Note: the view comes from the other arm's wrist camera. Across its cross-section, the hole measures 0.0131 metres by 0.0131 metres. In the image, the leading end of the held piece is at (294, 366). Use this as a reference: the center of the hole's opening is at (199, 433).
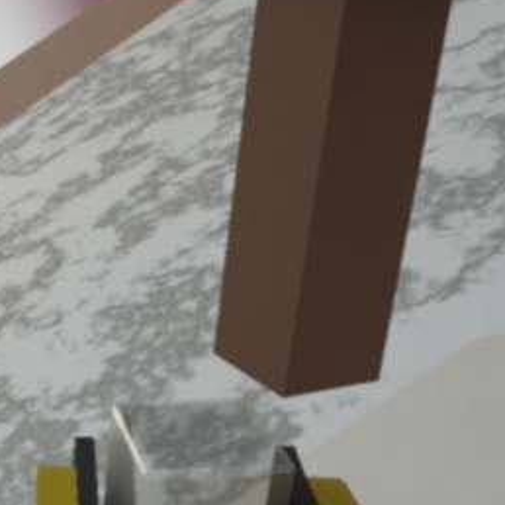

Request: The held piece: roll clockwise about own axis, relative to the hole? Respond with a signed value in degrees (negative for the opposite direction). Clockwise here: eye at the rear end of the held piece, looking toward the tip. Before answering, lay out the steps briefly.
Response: Across its tip, its midline runs from (246, 375) to (340, 359)
Matched to the hole, that would run from (238, 368) to (348, 365)
So it's rolled about 16° anticlockwise
Answer: -16
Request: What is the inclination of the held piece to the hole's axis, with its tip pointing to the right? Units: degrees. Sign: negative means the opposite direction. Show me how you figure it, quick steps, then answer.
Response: Tip at (294, 366)
30 mm back along its center line: (342, 57)
If it were straight, that would be at (345, 61)
The difference has a component of 3.0 px to the left
At about 11.71 px/mm, that's 3.0 / 11.71 = 0.3 mm
Its rear end leans asin(0.3 / 30) = 1° that way, so its tip points to the right
Answer: 1
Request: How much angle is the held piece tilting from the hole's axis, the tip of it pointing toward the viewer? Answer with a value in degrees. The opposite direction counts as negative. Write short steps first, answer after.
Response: Tip at (294, 366)
30 mm back along its center line: (342, 57)
If it were straight, that would be at (345, 61)
The difference has a component of 3.8 px away from the viewer
At about 2.29 px/mm, that's 3.8 / 2.29 = 1.7 mm
Its rear end leans asin(1.7 / 30) = 3° that way, so its tip points toward the viewer
Answer: 3
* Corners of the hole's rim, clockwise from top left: (123, 406), (240, 401), (282, 463), (154, 470)
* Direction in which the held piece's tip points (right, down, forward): [-0.03, 0.90, 0.43]
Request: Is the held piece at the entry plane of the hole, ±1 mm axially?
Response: No
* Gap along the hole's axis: 8.0 mm
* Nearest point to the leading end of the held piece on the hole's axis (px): (208, 364)
